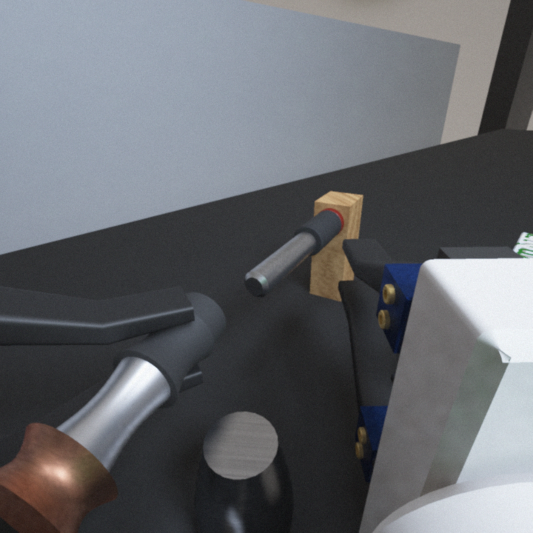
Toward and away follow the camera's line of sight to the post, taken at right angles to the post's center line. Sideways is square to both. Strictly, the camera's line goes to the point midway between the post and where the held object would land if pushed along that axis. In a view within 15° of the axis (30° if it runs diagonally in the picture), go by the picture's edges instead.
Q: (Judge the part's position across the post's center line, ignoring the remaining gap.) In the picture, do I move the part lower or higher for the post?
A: Move it lower in the picture.
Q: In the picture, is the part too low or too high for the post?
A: It's too high in the picture.
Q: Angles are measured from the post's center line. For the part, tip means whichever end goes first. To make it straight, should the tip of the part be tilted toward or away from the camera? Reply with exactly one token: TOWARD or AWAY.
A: TOWARD
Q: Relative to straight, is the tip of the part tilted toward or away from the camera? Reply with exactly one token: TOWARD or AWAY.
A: AWAY
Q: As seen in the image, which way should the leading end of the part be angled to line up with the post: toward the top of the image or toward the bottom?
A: bottom
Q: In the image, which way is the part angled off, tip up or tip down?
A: Tip up
